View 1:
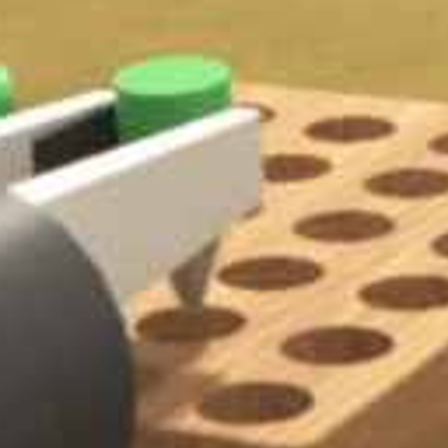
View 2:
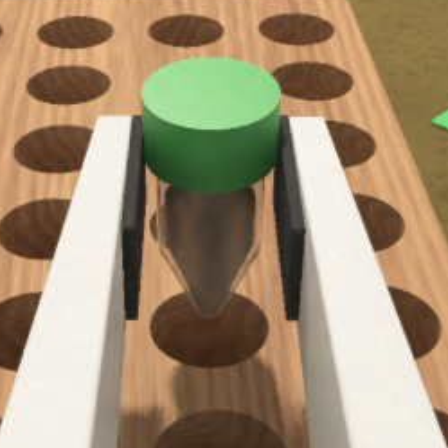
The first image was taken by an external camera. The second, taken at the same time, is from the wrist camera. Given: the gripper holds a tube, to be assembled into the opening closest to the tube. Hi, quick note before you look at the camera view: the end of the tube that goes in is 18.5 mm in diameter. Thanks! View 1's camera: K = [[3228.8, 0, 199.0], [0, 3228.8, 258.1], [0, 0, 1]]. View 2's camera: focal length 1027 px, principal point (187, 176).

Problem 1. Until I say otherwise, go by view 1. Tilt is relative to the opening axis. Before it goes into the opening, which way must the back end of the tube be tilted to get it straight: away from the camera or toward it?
The back end must be tilted 2° away from the camera.

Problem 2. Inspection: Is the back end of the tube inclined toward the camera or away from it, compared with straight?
The back end is inclined 2° toward the camera.

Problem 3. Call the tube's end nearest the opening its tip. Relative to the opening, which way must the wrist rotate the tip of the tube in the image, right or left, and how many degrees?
Left, 2 degrees

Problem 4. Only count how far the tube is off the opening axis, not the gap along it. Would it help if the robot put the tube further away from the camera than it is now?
No

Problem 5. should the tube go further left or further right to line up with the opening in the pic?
further left

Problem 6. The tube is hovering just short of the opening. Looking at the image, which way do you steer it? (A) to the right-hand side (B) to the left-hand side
B
